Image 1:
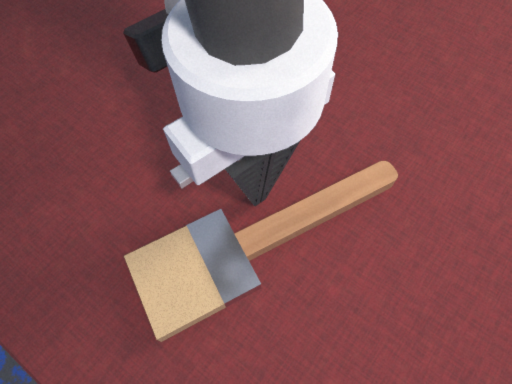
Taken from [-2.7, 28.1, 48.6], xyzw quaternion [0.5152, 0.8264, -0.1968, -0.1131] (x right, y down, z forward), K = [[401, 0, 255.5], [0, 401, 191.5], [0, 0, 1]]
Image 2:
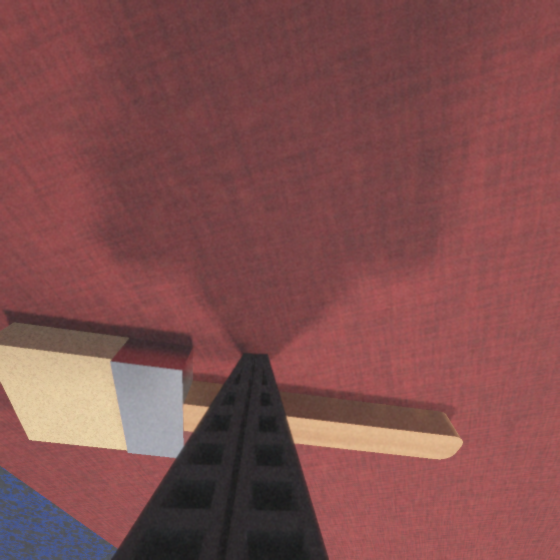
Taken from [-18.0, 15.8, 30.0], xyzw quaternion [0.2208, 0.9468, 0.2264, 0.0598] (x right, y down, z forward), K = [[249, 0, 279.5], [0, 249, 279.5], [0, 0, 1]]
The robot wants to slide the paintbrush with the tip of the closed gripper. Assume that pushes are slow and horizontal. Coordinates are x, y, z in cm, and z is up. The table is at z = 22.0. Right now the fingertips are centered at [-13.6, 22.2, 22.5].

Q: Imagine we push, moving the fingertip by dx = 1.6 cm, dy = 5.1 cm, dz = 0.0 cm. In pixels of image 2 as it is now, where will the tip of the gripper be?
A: [277, 441]

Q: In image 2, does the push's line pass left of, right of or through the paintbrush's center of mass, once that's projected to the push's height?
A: Right of it

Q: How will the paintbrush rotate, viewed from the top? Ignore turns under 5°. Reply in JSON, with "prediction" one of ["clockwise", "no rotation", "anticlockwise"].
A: {"prediction": "clockwise"}

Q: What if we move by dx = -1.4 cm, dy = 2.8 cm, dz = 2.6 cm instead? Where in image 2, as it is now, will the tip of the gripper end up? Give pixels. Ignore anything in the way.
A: [321, 460]

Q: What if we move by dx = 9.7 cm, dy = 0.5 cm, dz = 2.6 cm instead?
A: [46, 496]

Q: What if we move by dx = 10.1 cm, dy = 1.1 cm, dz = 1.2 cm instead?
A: [76, 466]

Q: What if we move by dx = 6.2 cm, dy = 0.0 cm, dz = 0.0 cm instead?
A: [137, 406]
